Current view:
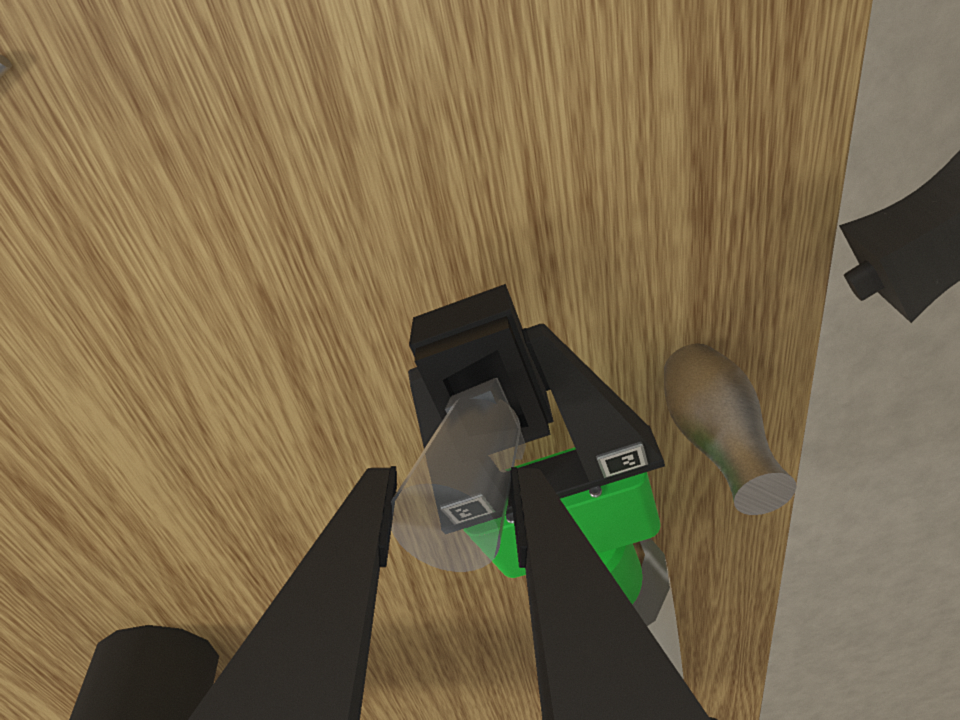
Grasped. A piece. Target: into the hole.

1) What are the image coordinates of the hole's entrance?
(484, 399)
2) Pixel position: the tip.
(490, 408)
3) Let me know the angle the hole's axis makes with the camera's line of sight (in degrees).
30
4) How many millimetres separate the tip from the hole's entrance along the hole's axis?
2 mm
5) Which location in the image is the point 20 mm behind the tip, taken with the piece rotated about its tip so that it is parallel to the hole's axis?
(494, 450)
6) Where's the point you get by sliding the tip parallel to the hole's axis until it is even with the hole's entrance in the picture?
(490, 405)
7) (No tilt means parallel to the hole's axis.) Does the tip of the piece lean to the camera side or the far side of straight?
It leans to the camera side, by 4°.
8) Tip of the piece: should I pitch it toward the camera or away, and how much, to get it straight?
Away, 4°
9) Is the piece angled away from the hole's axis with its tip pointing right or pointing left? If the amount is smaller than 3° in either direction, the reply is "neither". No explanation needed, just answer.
Right
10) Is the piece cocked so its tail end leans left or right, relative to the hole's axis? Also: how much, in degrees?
16° left
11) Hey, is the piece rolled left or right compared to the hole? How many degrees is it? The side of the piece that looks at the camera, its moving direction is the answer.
1° left
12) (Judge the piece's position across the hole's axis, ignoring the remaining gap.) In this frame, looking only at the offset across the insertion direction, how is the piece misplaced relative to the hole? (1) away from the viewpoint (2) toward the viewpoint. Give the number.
1
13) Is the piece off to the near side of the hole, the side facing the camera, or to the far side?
far
